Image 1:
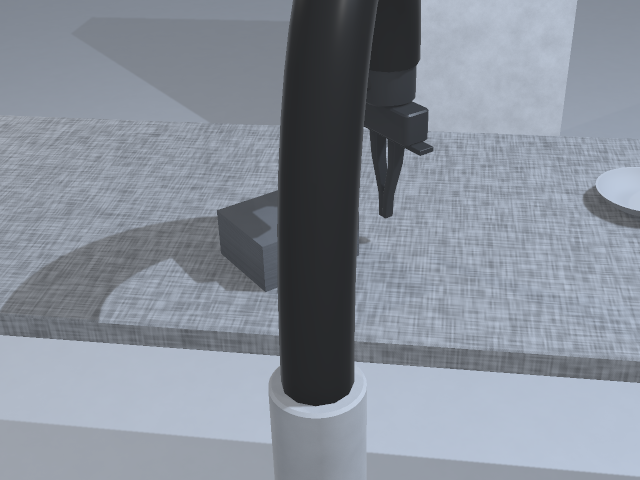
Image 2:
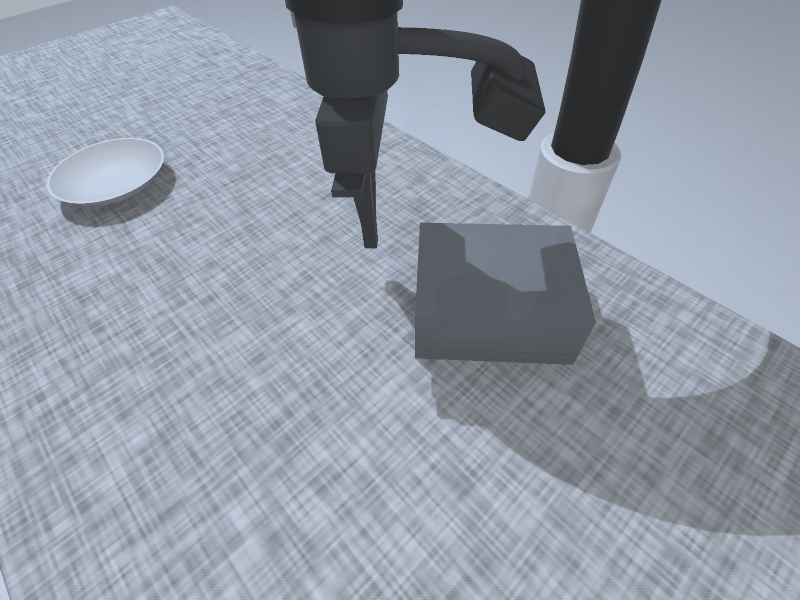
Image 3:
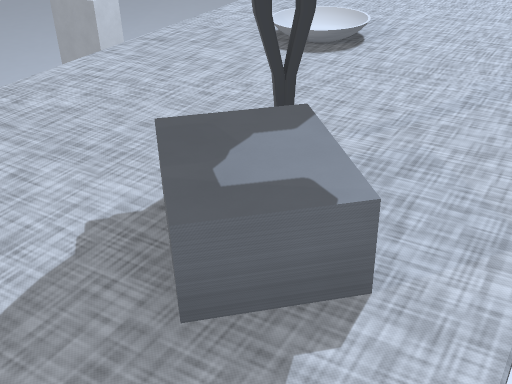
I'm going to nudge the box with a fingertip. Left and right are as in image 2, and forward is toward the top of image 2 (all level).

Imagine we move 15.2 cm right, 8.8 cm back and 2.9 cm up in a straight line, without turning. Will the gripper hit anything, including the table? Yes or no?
Yes
